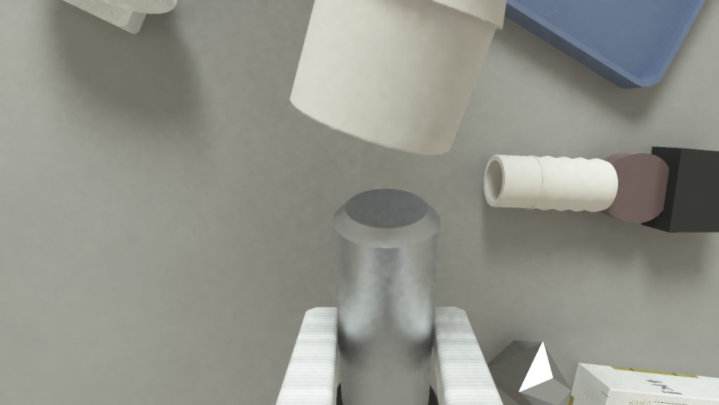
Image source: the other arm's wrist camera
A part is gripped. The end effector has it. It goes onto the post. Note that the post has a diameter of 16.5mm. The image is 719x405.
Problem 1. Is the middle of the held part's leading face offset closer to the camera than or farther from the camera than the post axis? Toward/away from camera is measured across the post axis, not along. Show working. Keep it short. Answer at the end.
Leading end at (370, 123), post at (386, 207)
Gap along the axis ≈ 13.8 mm
Pushed straight on, it lands at (371, 211)
Its miss has a component of 4.9 px closer to the camera
Scale that way ≈ 3.22 px/mm
Offset = 4.9 / 3.22 = 1.5 mm
=> closer

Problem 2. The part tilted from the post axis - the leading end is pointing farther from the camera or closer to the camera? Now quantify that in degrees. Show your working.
If it were straight, the part would be seen about 71° from end-on
It's seen about 79° from end-on
Its tail end leans 79 - 71 = 8° farther from the camera, so its leading end points closer to the camera
=> closer, 8°

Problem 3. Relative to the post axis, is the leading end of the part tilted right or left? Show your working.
Leading end at (370, 123)
10 mm back along its center line: (393, 49)
If it were straight, that would be at (369, 47)
The difference has a component of 24.1 px right
At about 7.85 px/mm, that's 24.1 / 7.85 = 3.1 mm
Its tail end leans asin(3.1 / 10) = 18° that way, so its leading end points left
=> left

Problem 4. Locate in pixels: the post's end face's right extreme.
(427, 207)

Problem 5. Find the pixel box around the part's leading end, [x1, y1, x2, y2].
[289, 95, 449, 155]

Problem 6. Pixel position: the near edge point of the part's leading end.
(372, 144)

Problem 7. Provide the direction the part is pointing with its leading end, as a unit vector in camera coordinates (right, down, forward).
[-0.29, 0.89, 0.34]

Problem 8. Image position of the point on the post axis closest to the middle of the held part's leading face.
(386, 119)

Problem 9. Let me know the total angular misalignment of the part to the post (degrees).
19°
